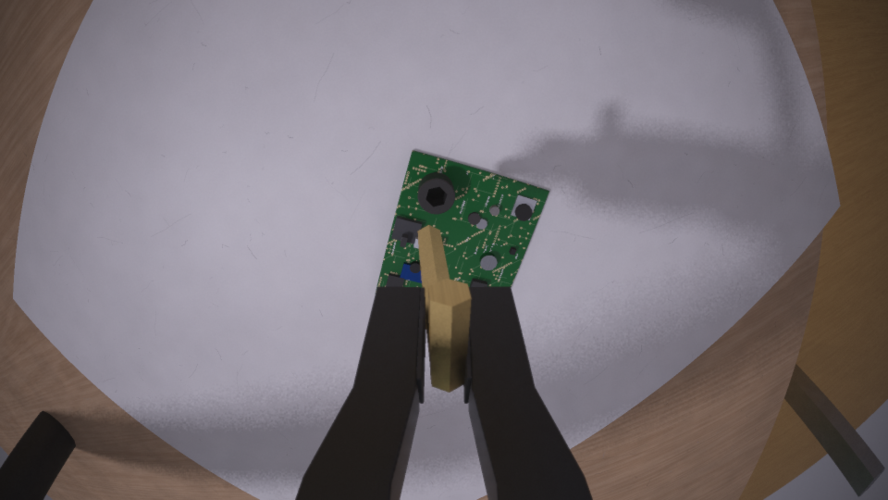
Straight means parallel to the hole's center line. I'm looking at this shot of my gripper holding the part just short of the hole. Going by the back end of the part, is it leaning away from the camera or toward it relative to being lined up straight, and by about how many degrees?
Away from the camera, 6.8°

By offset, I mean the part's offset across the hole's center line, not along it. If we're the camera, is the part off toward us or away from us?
away from us

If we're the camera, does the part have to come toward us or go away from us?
toward us

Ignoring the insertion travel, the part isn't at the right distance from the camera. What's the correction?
Bring it closer to the camera.

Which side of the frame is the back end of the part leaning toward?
Right

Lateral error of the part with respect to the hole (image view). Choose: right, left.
Left

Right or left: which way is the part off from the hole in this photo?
It's off to the left.

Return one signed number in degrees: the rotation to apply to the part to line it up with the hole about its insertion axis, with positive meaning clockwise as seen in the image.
16.3
